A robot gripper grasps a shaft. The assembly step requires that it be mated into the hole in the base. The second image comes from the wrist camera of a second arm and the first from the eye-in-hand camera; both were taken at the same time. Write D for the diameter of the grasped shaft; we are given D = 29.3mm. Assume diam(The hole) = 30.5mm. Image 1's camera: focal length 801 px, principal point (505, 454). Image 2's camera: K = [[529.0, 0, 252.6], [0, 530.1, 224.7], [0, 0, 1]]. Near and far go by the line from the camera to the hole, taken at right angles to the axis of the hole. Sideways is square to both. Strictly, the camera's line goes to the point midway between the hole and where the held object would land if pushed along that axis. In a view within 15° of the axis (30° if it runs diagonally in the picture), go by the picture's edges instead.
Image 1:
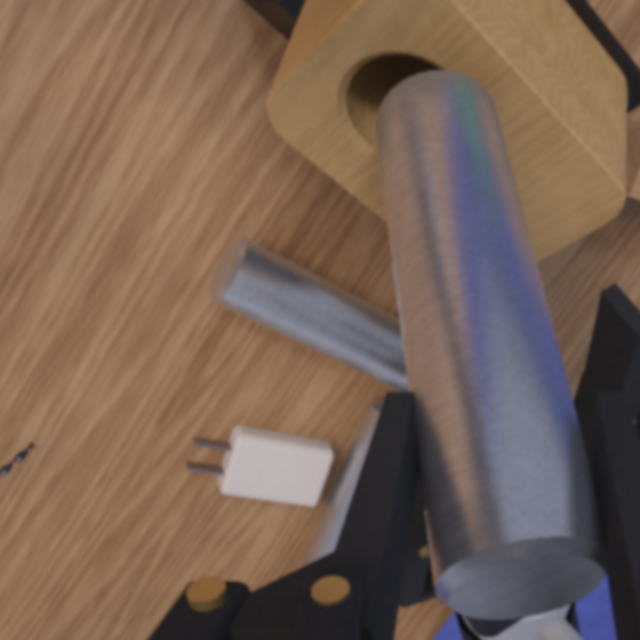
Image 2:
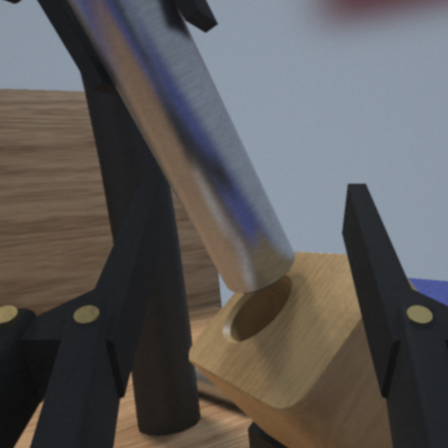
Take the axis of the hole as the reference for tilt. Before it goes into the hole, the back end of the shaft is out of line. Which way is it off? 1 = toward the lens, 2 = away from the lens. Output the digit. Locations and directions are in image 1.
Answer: 1
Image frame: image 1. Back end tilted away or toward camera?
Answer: toward
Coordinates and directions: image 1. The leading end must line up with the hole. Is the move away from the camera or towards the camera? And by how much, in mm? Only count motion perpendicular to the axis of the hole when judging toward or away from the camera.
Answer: 7.6 mm away
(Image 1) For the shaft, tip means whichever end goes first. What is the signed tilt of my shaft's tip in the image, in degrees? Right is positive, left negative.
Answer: -14°
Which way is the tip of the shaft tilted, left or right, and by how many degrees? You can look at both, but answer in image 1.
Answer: Left, 14 degrees
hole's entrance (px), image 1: (405, 116)
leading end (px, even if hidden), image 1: (436, 122)
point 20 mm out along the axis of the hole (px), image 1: (392, 170)
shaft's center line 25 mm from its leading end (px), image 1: (450, 193)
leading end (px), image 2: (262, 272)
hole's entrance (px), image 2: (256, 307)
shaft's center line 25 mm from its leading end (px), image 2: (234, 218)
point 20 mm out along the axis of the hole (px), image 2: (223, 272)
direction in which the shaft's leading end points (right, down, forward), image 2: [0.41, 0.82, 0.40]
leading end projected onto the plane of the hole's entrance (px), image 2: (276, 287)
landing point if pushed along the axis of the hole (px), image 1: (441, 100)
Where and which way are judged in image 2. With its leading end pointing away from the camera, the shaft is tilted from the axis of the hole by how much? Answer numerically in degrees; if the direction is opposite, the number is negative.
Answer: 6
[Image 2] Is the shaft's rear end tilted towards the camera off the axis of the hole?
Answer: yes
